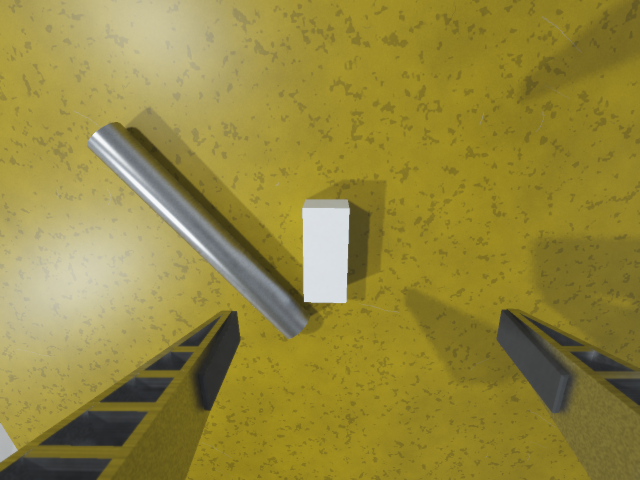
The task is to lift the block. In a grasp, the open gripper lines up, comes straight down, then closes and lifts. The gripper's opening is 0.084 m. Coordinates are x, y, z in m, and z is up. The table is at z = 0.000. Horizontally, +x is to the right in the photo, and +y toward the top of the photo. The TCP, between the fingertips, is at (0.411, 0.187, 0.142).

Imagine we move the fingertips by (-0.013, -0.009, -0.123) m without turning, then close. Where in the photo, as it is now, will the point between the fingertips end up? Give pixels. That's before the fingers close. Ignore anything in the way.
(329, 233)

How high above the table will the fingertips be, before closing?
0.019 m

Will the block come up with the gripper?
Yes.
